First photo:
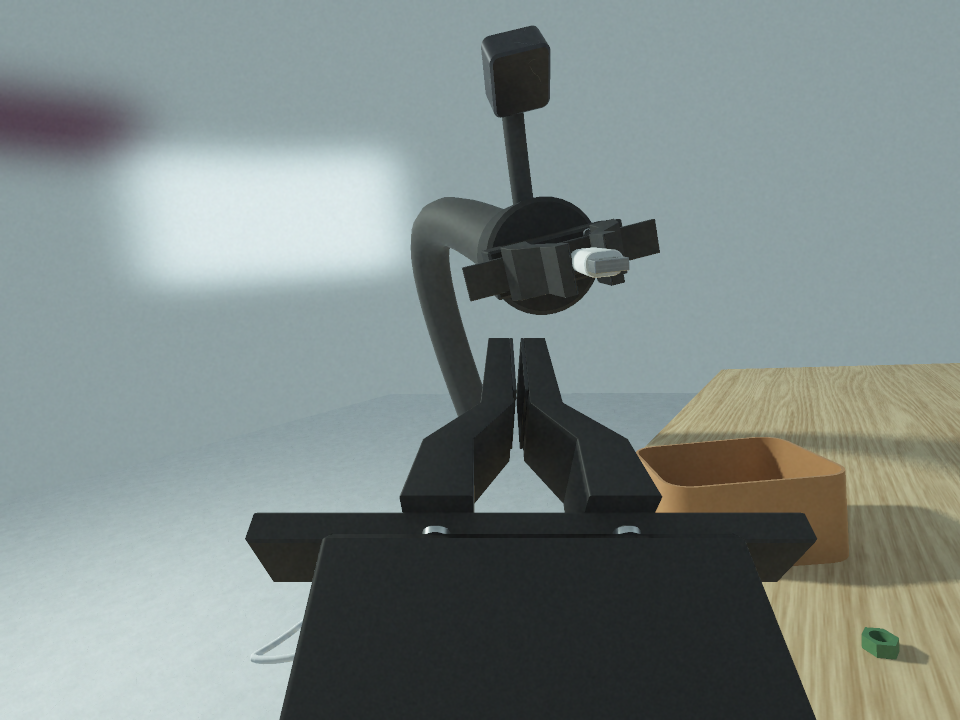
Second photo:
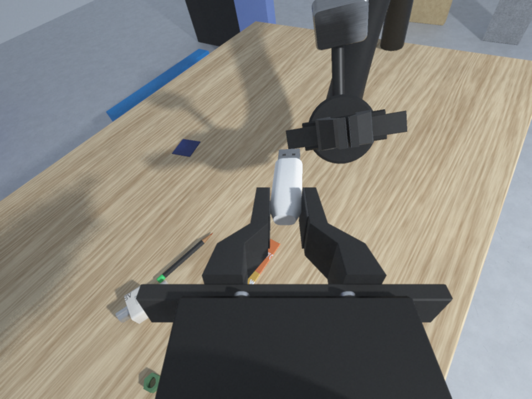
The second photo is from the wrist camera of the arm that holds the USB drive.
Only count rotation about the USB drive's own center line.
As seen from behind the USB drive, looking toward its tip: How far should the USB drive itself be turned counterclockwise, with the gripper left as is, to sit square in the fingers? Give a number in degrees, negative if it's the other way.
-8

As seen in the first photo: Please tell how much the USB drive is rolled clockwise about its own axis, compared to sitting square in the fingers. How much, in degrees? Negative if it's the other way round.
8

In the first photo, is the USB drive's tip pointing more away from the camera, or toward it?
Toward

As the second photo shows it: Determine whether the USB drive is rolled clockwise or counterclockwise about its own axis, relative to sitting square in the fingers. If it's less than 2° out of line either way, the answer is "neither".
Counterclockwise
